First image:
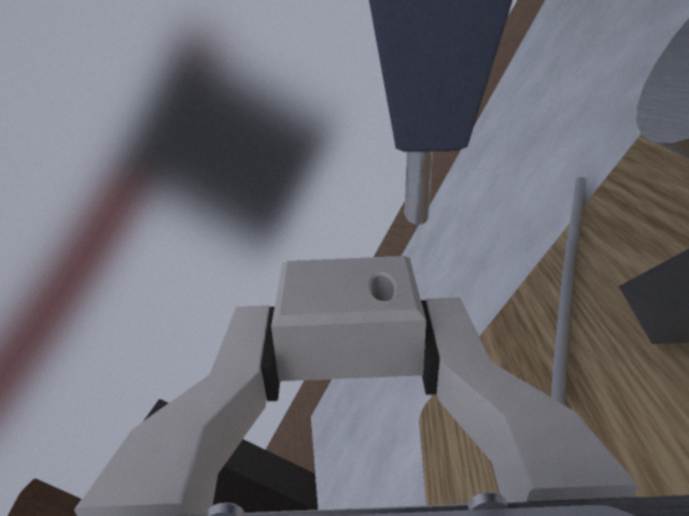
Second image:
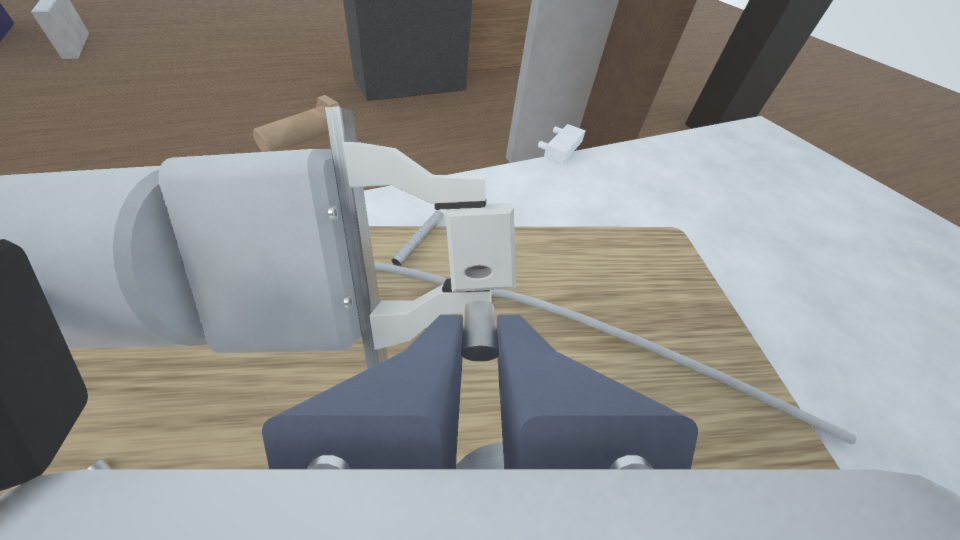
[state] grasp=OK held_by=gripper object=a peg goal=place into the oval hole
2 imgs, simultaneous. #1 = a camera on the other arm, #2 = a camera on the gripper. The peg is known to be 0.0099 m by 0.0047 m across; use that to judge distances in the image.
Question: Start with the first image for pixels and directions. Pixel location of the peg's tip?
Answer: (416, 213)
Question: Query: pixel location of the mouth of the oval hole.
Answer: (382, 285)
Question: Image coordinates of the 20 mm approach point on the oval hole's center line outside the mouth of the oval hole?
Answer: (382, 198)
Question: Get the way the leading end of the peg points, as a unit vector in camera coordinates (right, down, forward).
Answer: [0.02, 0.87, 0.49]
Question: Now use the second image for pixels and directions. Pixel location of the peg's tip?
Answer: (479, 306)
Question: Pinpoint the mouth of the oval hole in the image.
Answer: (478, 272)
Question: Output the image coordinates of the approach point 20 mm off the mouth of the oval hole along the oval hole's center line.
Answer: (477, 291)
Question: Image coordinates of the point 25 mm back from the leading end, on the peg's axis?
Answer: (480, 344)
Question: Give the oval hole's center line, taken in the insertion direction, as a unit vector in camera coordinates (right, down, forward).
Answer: [0.00, -0.30, 0.95]
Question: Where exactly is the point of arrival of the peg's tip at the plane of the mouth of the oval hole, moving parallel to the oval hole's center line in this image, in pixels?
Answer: (479, 289)
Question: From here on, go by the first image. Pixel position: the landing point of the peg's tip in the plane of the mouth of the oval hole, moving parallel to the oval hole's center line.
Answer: (414, 284)
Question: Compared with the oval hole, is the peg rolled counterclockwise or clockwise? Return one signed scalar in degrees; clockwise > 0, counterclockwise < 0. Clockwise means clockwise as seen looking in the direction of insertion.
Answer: 3
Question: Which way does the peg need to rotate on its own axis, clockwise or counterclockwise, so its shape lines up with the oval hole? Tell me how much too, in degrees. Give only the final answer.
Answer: counterclockwise, 3 degrees
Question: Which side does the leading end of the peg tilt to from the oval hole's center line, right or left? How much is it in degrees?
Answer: left, 1 degree
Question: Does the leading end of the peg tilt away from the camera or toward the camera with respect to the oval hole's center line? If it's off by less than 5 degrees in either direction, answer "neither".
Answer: neither
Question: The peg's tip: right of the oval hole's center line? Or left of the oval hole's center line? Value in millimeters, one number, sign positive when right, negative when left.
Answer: 7
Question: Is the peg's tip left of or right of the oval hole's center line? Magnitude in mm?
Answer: right, 7 mm
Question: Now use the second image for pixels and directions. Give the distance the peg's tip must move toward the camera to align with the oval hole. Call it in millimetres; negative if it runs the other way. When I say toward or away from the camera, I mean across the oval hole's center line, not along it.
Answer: 7
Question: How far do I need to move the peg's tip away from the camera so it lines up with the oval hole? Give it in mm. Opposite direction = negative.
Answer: -7
